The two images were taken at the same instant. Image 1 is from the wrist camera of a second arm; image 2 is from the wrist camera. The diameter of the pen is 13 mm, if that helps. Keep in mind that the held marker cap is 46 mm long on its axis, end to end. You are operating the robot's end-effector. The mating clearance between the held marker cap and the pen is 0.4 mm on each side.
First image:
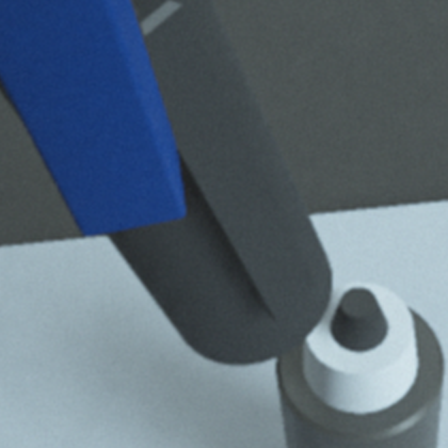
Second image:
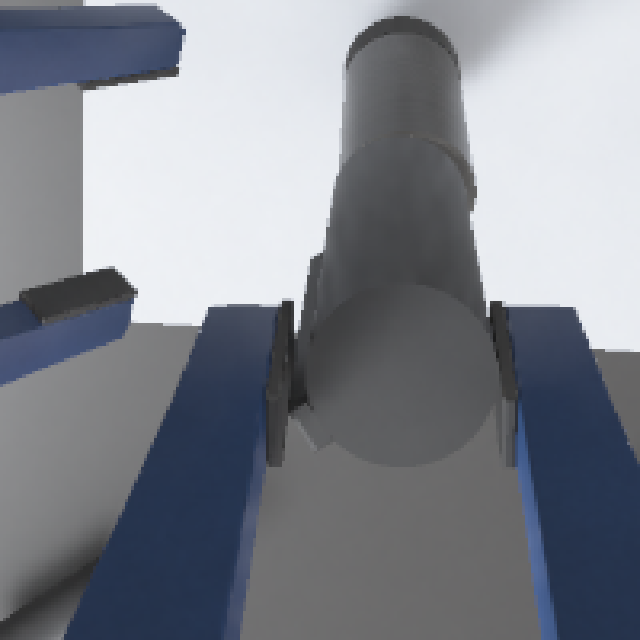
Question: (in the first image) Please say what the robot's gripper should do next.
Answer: Swing the held marker cap's back end 12° right, pivoting on its leading end. Move the held marker cap 1.06 cm right and 0.25 cm away from the camera. Then slide it straight on.
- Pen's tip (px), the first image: [358, 301]
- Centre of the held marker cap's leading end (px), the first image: [252, 292]
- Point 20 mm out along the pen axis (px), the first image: [355, 181]
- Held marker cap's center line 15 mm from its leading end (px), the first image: [203, 207]
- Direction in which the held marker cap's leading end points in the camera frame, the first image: [0.18, 0.49, 0.85]
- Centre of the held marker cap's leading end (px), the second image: [399, 200]
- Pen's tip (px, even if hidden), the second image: [409, 245]
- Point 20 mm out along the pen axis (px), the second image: [413, 341]
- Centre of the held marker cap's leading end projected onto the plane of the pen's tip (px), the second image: [398, 171]
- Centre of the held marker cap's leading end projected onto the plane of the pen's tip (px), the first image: [259, 331]
